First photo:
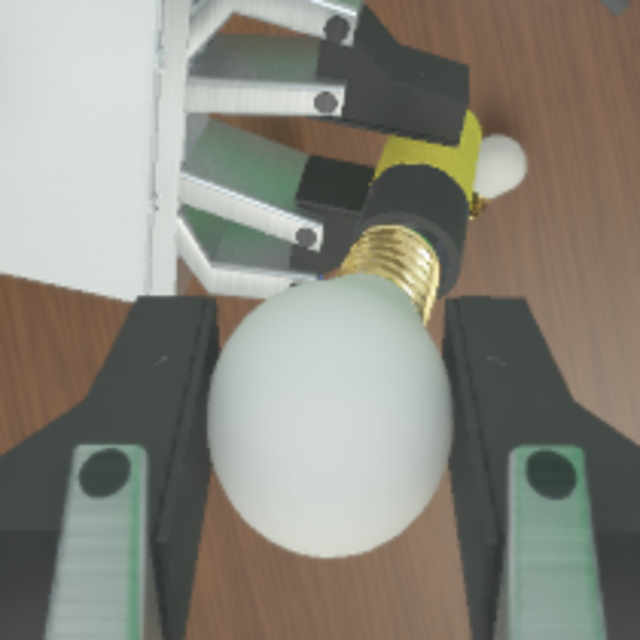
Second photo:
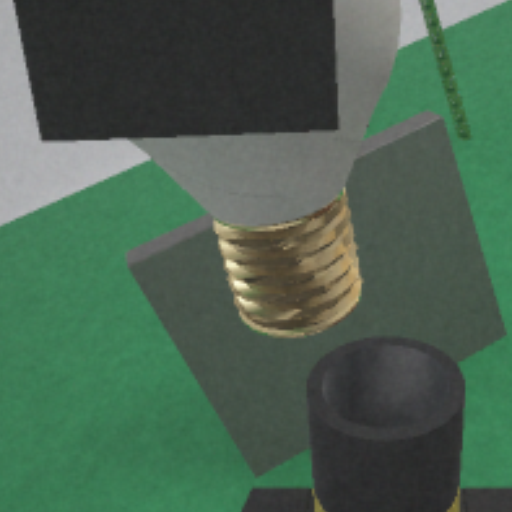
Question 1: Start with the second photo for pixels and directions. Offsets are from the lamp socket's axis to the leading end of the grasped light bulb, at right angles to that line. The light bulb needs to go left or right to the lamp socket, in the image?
Right
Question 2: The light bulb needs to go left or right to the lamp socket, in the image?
Right
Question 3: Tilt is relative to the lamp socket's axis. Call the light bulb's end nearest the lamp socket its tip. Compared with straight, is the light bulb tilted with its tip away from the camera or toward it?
It's tilted with its tip away from the camera.
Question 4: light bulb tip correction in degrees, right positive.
-6.4
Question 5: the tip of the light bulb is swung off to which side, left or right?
right
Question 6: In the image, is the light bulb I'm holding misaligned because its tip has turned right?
Yes
